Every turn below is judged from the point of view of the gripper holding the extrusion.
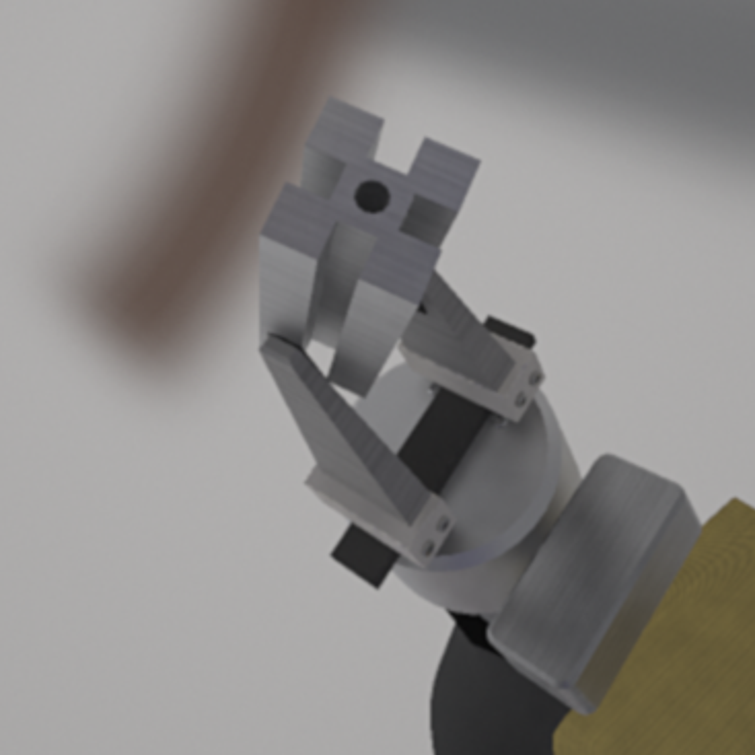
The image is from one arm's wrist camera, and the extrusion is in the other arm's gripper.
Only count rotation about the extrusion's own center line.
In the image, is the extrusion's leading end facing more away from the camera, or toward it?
toward

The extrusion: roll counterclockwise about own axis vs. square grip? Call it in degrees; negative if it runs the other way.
-10.4
